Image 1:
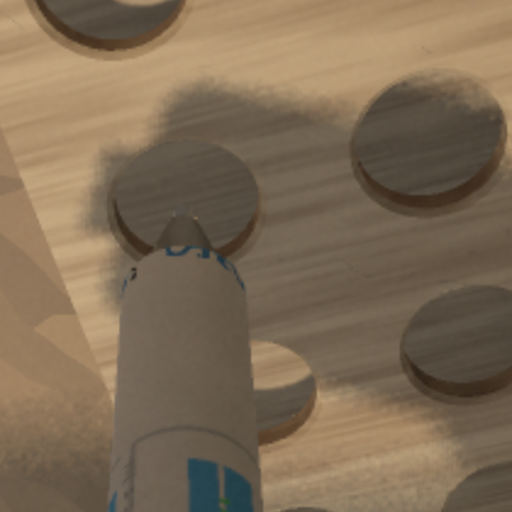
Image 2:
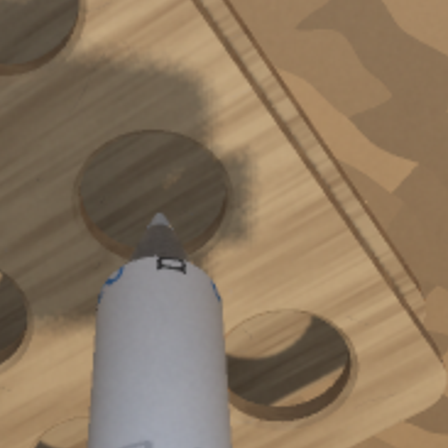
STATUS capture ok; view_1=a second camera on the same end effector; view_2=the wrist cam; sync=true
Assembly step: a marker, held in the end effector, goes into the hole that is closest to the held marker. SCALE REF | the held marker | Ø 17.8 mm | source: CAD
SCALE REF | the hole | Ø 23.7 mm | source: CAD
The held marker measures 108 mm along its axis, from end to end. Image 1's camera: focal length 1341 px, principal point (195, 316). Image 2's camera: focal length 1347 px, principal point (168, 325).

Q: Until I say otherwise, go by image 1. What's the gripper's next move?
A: It's lined up and straight, so slide it straight in.
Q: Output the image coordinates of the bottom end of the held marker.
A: (182, 209)
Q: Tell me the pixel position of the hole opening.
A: (186, 209)
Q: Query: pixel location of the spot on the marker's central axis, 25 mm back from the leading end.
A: (183, 294)
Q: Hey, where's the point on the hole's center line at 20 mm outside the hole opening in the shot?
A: (187, 275)
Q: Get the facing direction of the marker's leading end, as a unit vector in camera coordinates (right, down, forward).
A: [-0.01, -0.56, 0.83]
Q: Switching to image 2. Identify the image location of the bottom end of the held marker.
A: (159, 217)
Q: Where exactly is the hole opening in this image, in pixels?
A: (152, 203)
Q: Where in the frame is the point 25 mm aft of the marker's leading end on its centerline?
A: (159, 305)
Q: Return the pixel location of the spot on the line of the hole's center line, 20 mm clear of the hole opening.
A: (152, 269)
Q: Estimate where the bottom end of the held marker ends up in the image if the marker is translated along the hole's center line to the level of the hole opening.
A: (159, 209)
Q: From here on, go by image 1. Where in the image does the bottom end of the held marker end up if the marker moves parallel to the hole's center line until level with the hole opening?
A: (182, 201)
